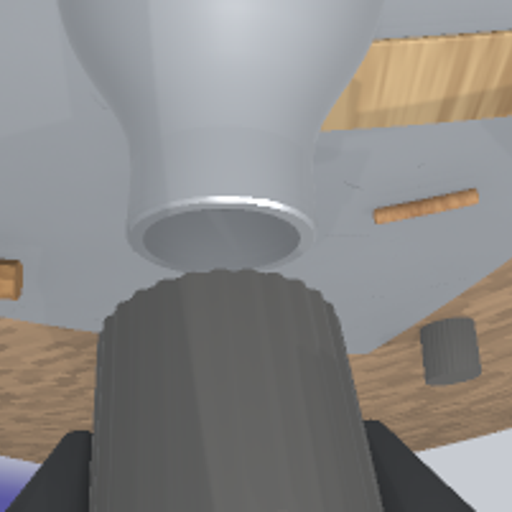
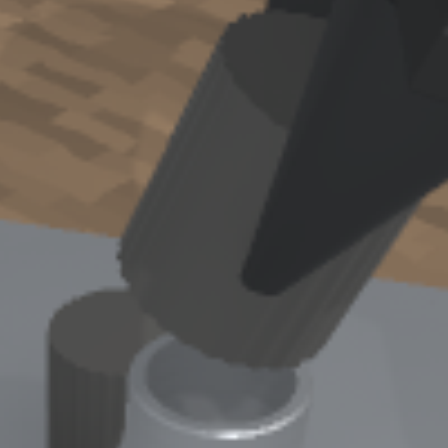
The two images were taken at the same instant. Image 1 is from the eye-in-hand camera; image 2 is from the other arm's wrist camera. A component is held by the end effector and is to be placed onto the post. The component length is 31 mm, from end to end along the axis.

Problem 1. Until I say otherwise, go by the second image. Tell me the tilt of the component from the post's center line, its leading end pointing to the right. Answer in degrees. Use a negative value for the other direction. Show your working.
Leading end at (224, 288)
10 mm back along its center line: (257, 229)
If it were straight, that would be at (231, 222)
The difference has a component of 27.0 px to the right
At about 7.86 px/mm, that's 27.0 / 7.86 = 3.4 mm
Its rear end leans asin(3.4 / 10) = 20° that way, so its leading end points to the left
So: -20
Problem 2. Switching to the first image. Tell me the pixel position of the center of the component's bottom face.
(219, 345)
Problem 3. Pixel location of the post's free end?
(221, 242)
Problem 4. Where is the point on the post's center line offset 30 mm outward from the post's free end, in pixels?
(219, 458)
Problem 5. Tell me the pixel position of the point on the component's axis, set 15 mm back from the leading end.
(228, 443)
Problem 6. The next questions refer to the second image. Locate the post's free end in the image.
(220, 376)
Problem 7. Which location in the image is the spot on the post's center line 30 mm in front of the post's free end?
(243, 186)
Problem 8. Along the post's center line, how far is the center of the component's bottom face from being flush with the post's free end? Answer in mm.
14.7 mm
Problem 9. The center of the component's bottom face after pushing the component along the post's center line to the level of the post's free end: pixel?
(214, 375)
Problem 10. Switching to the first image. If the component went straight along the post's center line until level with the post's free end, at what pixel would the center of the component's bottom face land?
(220, 245)
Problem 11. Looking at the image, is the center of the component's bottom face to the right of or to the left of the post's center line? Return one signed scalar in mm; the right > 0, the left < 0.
-0.1
